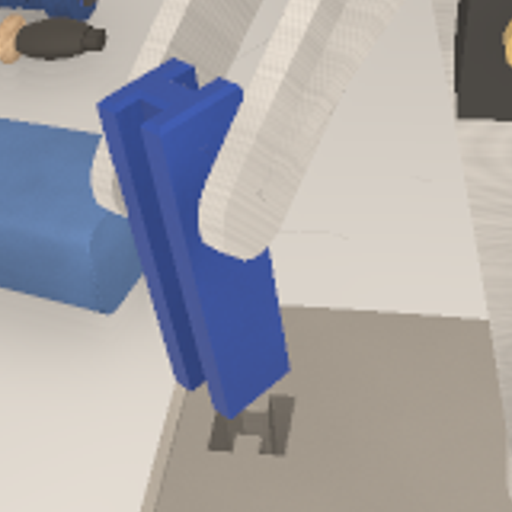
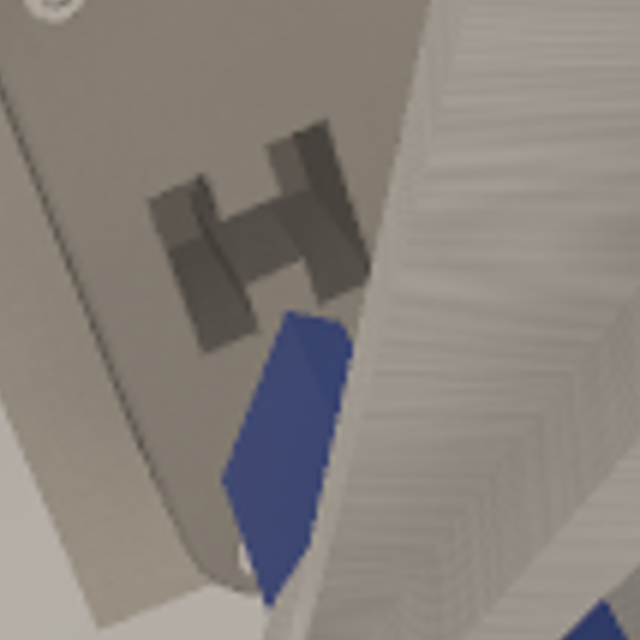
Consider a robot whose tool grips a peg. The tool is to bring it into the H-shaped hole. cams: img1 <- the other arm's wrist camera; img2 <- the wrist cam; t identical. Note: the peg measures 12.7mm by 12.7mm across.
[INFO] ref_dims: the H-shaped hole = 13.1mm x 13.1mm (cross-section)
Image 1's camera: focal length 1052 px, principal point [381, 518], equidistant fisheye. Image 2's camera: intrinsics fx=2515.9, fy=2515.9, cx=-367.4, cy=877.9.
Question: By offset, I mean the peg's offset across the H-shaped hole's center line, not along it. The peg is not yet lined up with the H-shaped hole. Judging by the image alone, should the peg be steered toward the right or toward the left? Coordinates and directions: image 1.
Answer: Toward the right
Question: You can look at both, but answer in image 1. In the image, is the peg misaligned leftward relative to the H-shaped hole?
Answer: Yes
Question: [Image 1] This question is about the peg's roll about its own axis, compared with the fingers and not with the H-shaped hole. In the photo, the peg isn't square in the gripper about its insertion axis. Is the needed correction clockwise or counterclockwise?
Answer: Counterclockwise
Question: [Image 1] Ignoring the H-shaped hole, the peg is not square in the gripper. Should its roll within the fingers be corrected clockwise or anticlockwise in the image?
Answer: Anticlockwise
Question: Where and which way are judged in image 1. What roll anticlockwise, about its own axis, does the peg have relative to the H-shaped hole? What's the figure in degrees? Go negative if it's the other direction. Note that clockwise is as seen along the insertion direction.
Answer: -37
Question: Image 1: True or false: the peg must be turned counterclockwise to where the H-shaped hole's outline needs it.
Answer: True
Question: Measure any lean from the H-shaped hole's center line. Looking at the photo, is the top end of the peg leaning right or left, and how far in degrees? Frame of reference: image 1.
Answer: Left, 4°
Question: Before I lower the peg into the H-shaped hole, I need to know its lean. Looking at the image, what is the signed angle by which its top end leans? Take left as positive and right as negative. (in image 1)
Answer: 4°
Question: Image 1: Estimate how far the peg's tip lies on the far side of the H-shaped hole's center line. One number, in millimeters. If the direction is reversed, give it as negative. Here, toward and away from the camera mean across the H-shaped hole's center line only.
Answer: -5.1
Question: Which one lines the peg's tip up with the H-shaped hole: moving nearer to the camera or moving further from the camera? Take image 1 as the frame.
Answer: further
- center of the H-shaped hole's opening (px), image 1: [251, 421]
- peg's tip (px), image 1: [233, 379]
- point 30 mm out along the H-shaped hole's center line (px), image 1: [235, 292]
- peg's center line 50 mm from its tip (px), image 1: [170, 108]
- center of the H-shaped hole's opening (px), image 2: [264, 242]
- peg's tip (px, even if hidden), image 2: [340, 408]
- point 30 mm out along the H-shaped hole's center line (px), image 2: [379, 424]
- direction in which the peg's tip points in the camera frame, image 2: [0.02, -0.61, 0.79]
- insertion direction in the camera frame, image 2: [-0.04, -0.58, 0.81]
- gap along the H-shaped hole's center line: 16.8 mm
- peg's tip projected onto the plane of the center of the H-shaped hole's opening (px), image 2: [279, 309]
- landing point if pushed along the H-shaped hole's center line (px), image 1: [243, 446]
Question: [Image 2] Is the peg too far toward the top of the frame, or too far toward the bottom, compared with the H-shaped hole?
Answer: Too far toward the bottom
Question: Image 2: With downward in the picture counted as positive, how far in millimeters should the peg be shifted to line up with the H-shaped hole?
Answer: -5.2 mm
